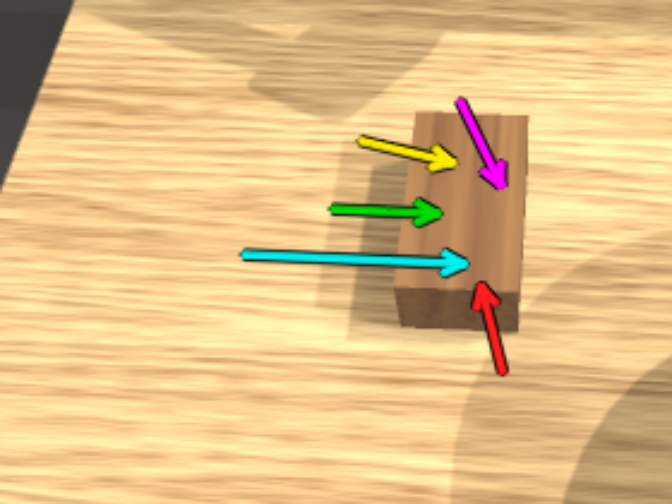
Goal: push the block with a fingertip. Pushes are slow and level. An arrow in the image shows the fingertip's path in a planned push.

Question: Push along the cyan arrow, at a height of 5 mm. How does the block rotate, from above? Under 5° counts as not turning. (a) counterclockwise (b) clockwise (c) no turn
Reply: a
